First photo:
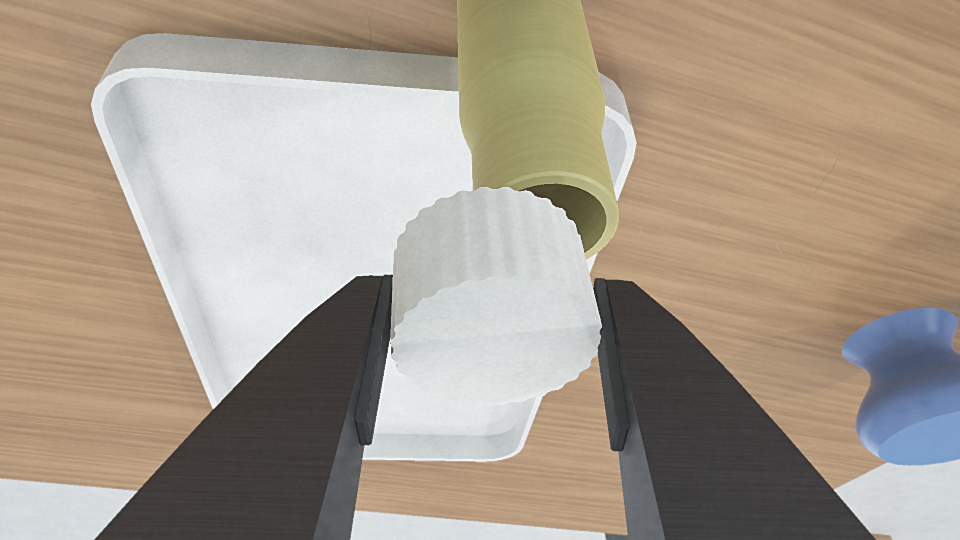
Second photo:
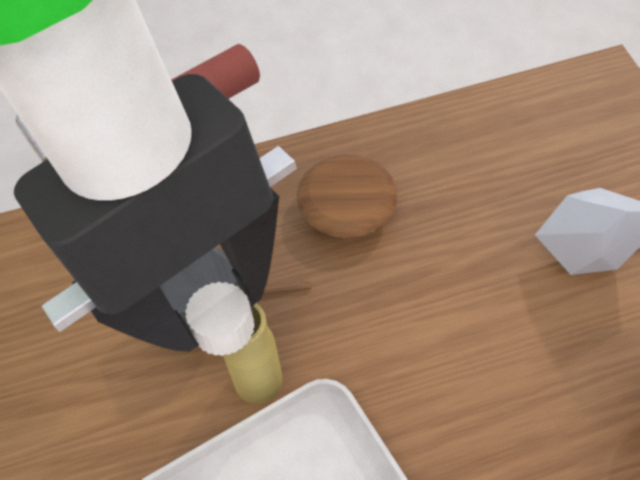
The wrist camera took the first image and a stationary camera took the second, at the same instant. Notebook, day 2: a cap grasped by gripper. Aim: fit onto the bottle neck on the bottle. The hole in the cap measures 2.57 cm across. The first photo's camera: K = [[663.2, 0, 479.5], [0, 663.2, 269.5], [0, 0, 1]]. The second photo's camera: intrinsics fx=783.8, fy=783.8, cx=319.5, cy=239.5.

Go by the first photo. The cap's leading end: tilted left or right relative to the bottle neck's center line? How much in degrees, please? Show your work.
Leading end at (488, 259)
10 mm back along its center line: (492, 306)
If it were straight, that would be at (490, 310)
The difference has a component of 2.5 px right
At about 6.59 px/mm, that's 2.5 / 6.59 = 0.4 mm
Its tail end leans asin(0.4 / 10) = 2° that way, so its leading end points left
Answer: left, 2 degrees
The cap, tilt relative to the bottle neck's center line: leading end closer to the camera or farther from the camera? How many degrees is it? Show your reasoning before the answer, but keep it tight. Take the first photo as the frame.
If it were straight, the cap would be seen about 50° from end-on
It's seen about 46° from end-on
Its tail end leans 50 - 46 = 4° closer to the camera, so its leading end points farther from the camera
Answer: farther, 4 degrees
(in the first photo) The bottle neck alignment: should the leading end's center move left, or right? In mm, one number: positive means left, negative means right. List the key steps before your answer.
Leading end at (488, 259), bottle neck at (546, 227)
Gap along the axis ≈ 6.4 mm
Pushed straight on, it lands at (486, 230)
Its miss has a component of 59.9 px left
Scale that way ≈ 5.98 px/mm
Offset = 59.9 / 5.98 = 10.0 mm
Answer: -10.0
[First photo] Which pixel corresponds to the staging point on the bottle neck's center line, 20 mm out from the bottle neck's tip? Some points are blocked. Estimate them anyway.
(559, 326)
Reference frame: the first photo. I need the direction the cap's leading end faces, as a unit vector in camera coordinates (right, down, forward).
[-0.06, -0.72, 0.69]
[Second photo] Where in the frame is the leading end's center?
(223, 327)
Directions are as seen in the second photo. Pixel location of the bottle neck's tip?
(241, 321)
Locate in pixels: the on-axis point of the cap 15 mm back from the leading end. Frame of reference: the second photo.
(218, 312)
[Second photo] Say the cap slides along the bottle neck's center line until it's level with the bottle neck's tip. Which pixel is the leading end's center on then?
(225, 333)
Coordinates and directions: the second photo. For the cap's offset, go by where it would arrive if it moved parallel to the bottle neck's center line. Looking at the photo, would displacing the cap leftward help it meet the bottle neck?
No
